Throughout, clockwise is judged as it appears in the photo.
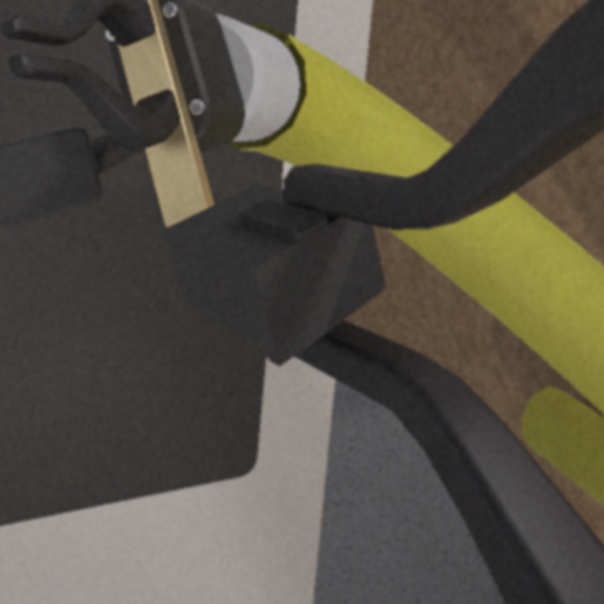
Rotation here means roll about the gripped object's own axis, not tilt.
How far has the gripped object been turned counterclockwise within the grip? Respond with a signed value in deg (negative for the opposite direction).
16
